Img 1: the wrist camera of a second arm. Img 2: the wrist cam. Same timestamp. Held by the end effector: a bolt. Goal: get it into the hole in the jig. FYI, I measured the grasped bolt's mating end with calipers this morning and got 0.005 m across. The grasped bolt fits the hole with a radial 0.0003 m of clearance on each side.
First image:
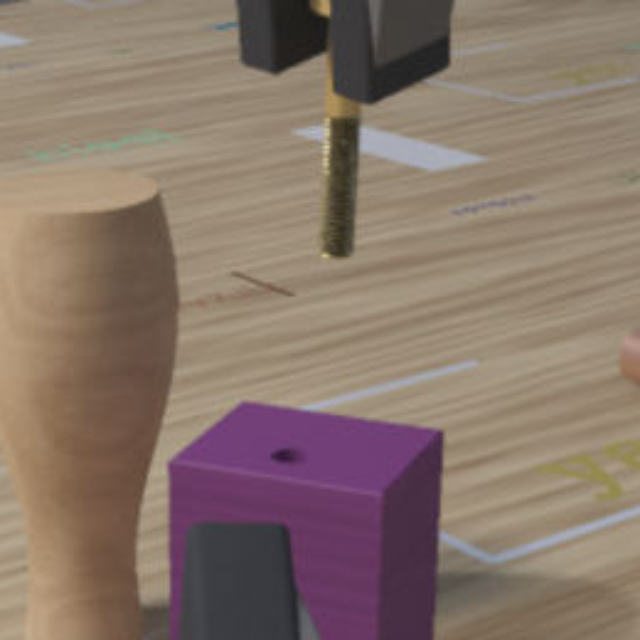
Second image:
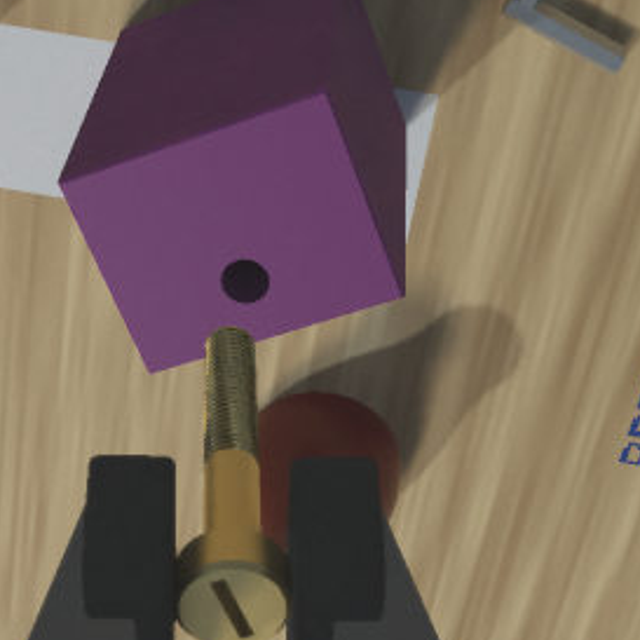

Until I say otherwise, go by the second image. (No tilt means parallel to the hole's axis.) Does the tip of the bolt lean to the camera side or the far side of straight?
It leans to the camera side, by 3°.
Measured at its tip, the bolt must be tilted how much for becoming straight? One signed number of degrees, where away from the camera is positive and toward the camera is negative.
+3°
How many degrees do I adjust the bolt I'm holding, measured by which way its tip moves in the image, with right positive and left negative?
6°
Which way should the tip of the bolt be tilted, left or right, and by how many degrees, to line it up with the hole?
Right, 6 degrees
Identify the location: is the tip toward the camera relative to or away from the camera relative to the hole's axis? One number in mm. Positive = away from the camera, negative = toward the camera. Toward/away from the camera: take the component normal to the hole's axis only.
-7
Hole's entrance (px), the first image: (290, 456)
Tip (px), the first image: (335, 253)
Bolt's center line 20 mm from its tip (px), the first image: (343, 108)
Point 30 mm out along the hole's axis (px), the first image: (293, 244)
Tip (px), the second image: (230, 346)
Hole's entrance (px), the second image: (245, 281)
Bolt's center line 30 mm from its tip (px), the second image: (232, 548)
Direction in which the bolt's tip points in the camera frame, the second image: [0.00, -0.63, 0.77]
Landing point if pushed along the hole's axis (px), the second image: (252, 222)
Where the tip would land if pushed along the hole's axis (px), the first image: (331, 443)
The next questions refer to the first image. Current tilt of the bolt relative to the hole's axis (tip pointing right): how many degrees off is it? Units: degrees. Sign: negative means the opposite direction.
-1
